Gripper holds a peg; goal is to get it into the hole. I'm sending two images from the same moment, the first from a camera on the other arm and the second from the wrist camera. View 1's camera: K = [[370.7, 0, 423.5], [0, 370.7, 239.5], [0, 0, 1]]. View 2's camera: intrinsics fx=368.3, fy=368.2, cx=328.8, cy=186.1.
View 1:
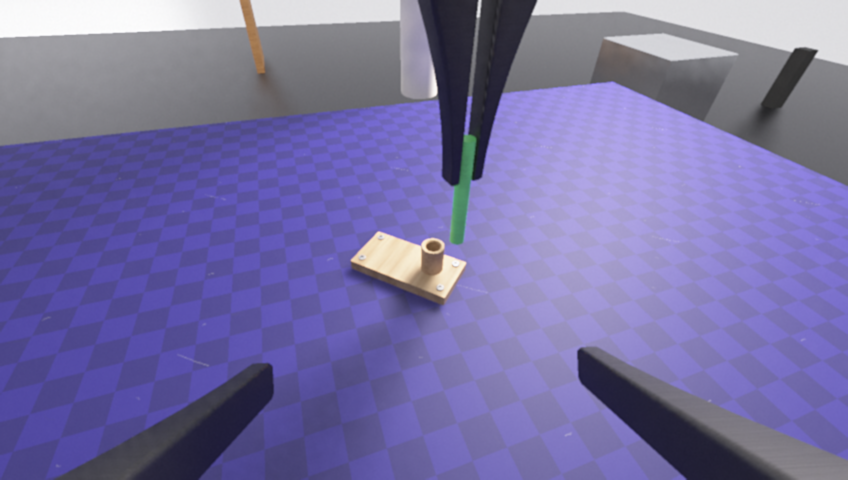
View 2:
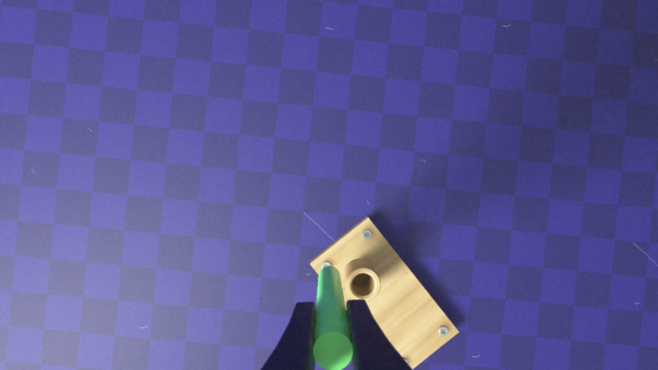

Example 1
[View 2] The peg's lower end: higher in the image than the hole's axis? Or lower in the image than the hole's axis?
higher
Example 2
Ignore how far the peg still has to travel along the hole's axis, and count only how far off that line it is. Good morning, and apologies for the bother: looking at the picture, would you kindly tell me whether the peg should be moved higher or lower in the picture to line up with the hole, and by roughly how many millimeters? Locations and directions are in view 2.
Lower, by 4.4 mm
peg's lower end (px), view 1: [456, 240]
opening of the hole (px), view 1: [433, 245]
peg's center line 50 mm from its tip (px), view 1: [464, 169]
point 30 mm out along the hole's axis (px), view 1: [435, 206]
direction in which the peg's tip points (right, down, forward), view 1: [-0.02, 0.76, 0.65]
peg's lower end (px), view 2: [329, 276]
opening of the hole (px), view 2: [363, 285]
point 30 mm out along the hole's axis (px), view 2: [372, 309]
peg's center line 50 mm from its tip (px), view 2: [331, 322]
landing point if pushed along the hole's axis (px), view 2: [329, 274]
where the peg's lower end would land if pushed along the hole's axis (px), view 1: [456, 244]
